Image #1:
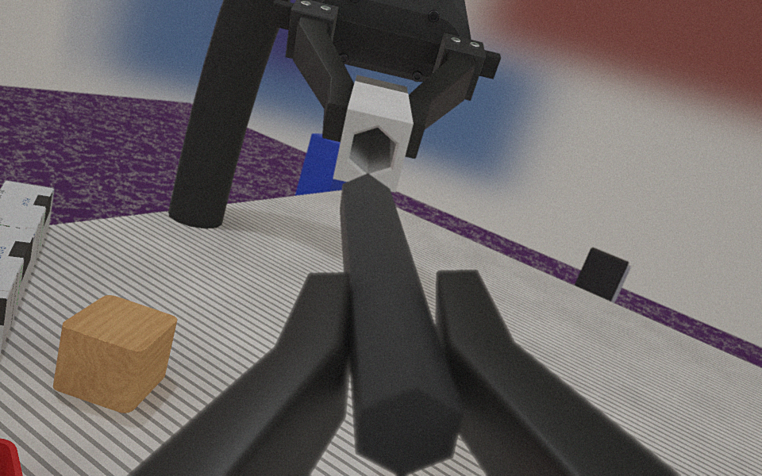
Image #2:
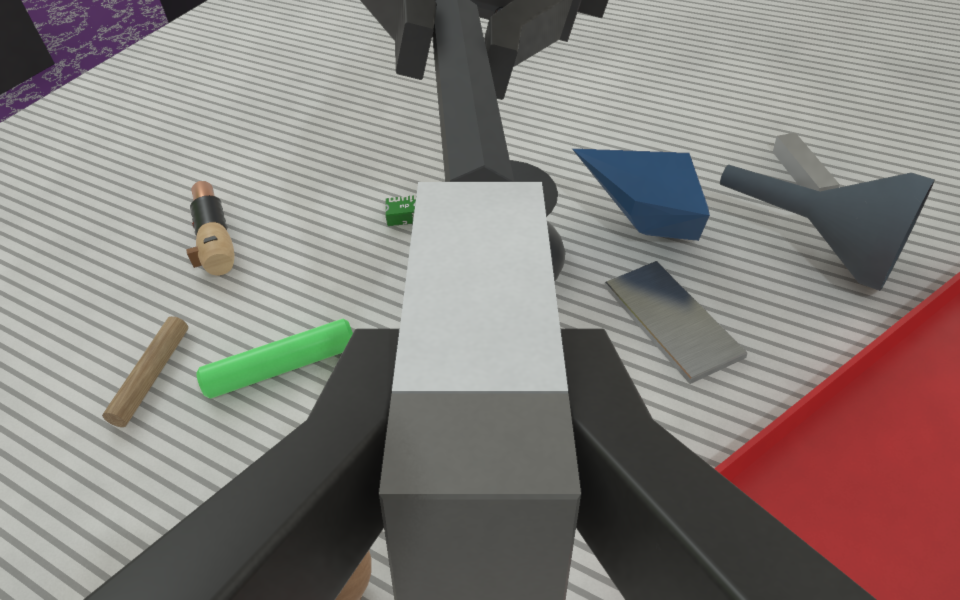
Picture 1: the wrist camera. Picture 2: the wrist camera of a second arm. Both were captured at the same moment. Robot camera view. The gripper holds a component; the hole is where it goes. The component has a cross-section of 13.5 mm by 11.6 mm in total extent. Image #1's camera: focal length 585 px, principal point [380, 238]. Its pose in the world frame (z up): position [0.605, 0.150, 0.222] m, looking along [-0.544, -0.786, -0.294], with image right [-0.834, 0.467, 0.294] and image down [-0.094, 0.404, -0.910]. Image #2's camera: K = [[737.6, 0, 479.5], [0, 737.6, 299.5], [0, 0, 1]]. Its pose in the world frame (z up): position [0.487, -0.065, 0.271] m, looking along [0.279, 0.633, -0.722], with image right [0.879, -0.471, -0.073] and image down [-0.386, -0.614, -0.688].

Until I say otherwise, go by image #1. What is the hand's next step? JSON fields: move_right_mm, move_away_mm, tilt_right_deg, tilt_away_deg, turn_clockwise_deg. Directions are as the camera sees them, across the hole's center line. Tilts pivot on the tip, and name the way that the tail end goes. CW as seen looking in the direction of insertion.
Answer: {"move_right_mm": 1.0, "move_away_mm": -5.7, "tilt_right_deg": -5, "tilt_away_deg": 3, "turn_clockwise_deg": 5}
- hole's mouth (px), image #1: [372, 151]
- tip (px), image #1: [364, 198]
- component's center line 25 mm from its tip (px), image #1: [372, 238]
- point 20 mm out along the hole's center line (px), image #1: [370, 175]
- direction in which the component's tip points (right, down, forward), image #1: [-0.09, -0.38, 0.92]
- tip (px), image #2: [480, 197]
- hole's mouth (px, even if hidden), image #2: [479, 238]
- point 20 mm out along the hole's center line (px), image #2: [479, 173]
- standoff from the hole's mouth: 21 mm
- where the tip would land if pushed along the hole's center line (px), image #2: [481, 268]
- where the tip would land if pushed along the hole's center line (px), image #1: [367, 171]
